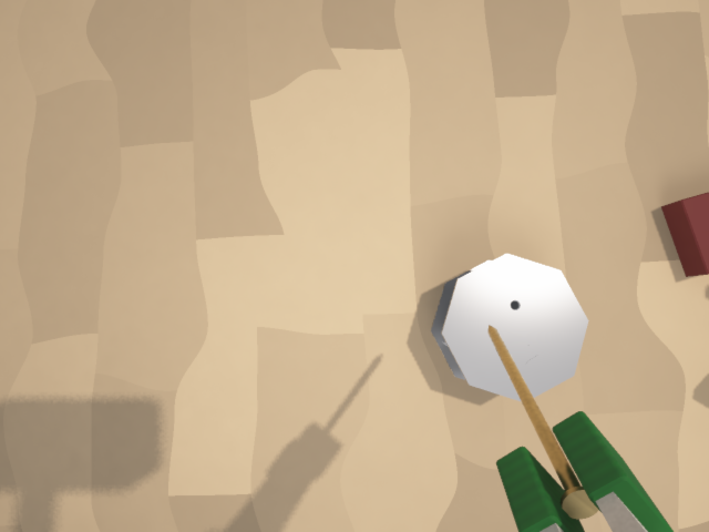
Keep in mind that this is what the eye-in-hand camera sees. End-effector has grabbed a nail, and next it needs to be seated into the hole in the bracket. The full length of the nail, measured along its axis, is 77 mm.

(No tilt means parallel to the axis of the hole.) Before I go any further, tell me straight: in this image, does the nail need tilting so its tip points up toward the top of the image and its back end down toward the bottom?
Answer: No
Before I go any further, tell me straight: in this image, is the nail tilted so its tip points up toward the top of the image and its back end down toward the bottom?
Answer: Yes
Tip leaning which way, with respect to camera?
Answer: Away from the camera.
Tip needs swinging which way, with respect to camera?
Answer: Toward the camera.
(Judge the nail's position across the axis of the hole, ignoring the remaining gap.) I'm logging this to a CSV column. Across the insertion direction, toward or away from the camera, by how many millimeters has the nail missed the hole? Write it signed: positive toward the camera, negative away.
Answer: 26
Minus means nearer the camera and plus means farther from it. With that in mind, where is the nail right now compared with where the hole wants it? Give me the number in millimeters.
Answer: -26 mm
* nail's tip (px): [489, 325]
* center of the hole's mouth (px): [515, 305]
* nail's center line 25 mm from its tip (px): [508, 362]
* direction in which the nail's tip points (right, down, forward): [0.05, -0.33, 0.94]
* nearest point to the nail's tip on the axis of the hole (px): [560, 302]
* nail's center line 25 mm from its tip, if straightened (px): [515, 327]
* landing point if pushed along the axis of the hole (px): [458, 322]
